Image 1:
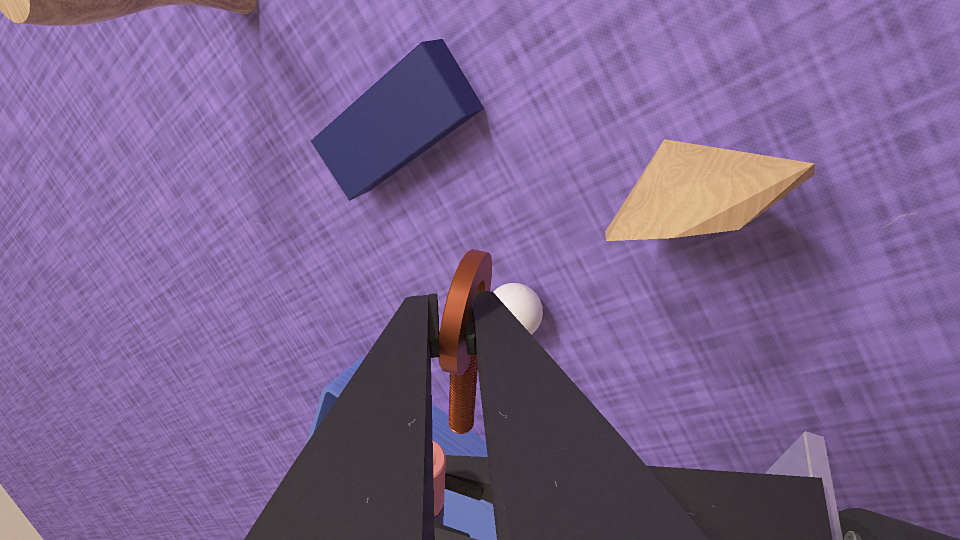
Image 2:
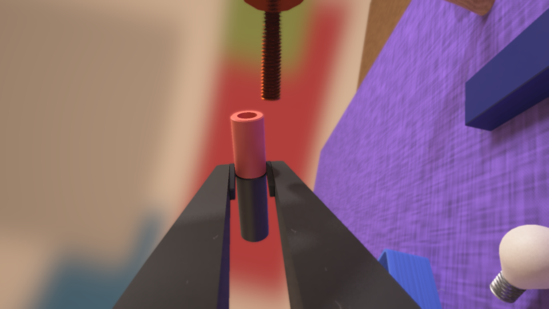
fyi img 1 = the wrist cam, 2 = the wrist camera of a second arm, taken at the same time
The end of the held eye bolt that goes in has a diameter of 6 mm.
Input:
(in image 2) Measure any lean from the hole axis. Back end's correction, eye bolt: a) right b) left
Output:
b

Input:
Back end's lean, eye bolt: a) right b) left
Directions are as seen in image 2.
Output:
a

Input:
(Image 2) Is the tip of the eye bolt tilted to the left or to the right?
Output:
The tip is tilted to the left.

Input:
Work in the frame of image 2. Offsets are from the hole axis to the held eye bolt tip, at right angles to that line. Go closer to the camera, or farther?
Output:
Farther.

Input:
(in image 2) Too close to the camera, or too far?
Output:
Too close.

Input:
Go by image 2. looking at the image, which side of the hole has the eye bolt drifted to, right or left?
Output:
right
